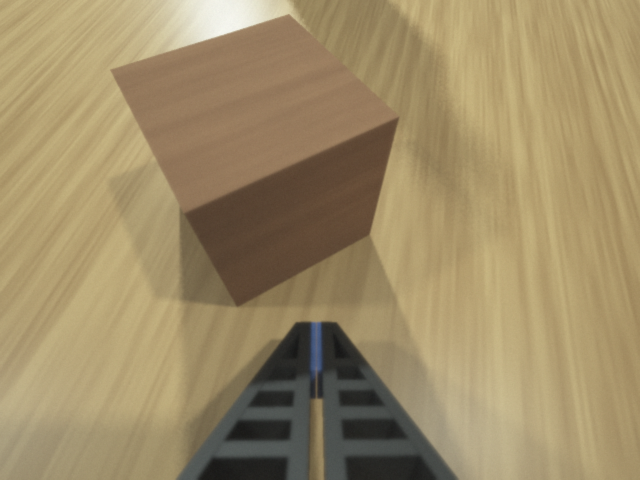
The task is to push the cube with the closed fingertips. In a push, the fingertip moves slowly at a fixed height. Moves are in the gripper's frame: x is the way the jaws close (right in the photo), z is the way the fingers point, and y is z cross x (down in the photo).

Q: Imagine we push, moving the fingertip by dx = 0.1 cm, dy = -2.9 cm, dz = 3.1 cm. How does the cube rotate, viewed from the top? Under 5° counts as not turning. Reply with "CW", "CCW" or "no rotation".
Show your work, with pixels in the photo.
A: The push goes from [316, 334] to [319, 208].
In the photo, it goes mostly up.
The center of mass is at [262, 166]. Projected to the push's height, it's at [266, 186].
The push's line passes right of the center of mass.
Pushing up, right of the center of mass, turns it counterclockwise.
Answer: CCW
